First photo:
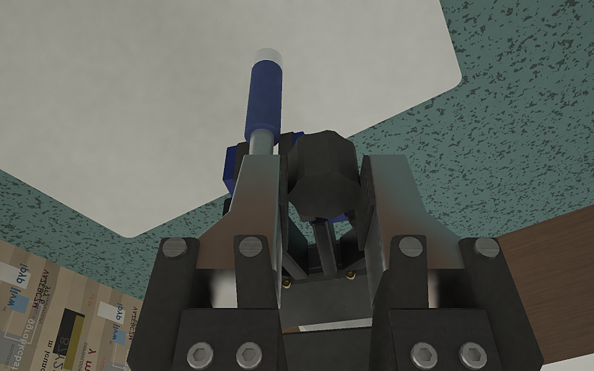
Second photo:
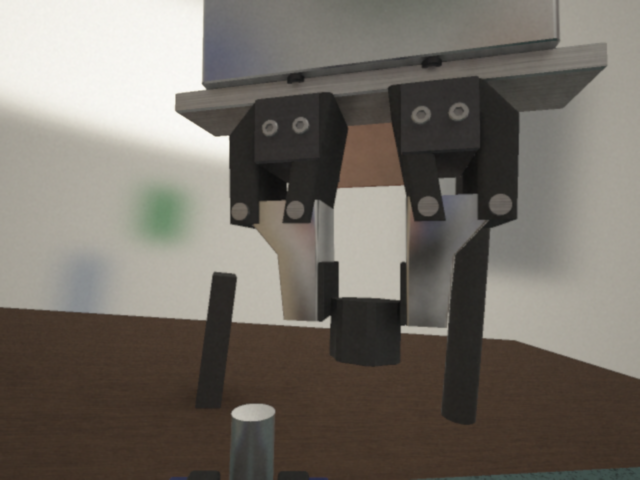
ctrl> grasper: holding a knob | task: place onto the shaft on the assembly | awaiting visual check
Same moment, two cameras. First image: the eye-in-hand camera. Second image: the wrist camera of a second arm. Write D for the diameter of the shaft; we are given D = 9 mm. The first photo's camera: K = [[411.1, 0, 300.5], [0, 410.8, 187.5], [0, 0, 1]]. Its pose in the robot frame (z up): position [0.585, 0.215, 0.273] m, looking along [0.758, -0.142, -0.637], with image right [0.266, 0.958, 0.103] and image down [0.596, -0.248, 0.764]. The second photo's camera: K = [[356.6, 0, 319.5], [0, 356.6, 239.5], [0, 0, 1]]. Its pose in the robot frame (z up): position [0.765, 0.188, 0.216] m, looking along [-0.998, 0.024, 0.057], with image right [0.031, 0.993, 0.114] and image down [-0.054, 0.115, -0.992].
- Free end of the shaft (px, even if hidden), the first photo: (258, 193)
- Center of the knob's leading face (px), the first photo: (321, 155)
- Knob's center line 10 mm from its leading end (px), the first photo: (323, 181)
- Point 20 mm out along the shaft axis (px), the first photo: (254, 243)
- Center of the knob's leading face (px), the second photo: (365, 357)
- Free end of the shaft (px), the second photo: (253, 412)
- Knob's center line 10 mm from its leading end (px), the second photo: (366, 319)
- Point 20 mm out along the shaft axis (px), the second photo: (256, 315)
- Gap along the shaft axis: 0.7 cm
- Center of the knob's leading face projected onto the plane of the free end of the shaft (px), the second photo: (365, 383)
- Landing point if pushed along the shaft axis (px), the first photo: (320, 138)

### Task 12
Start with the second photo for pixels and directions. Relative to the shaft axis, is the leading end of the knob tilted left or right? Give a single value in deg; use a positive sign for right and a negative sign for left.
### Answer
-1

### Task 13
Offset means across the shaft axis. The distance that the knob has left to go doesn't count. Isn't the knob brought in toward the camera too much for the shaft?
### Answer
No

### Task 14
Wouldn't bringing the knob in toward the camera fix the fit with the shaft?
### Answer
Yes
